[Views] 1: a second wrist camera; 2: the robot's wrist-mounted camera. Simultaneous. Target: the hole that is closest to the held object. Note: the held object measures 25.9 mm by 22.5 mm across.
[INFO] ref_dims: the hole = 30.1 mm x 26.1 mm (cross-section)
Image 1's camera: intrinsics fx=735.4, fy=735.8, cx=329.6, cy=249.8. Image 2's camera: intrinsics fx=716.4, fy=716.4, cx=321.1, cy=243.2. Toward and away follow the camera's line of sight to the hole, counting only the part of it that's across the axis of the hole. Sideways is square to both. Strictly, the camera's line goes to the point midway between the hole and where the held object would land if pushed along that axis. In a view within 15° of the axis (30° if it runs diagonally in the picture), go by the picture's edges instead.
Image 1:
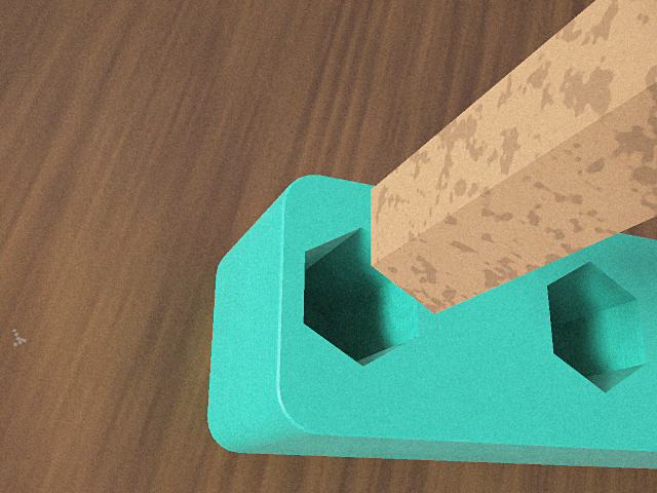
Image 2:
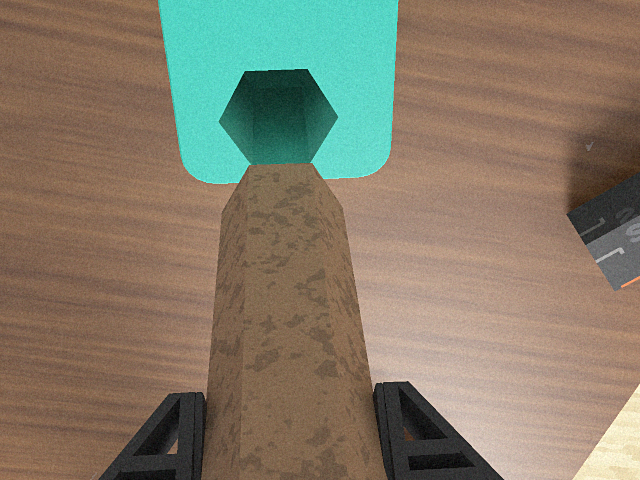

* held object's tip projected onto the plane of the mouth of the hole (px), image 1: [344, 292]
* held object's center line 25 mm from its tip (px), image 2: [285, 283]
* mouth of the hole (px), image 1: [362, 294]
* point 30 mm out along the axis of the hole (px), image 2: [281, 181]
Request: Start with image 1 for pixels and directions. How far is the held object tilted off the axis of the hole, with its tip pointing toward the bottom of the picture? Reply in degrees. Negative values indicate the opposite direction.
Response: 0
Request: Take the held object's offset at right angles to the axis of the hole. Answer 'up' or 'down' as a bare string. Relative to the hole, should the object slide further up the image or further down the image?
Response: down
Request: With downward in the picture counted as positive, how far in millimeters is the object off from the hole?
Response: -2 mm
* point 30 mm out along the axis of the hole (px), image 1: [438, 250]
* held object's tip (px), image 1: [432, 237]
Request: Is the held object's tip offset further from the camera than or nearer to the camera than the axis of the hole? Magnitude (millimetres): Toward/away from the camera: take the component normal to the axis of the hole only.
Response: 3 mm nearer
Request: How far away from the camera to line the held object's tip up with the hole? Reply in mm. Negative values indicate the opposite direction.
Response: +3
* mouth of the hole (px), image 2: [278, 119]
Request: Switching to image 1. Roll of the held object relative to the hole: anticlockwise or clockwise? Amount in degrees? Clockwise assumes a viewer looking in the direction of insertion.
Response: 1 degree clockwise
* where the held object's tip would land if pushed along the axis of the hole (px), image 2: [279, 134]
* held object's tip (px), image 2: [282, 209]
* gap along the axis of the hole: 35 mm
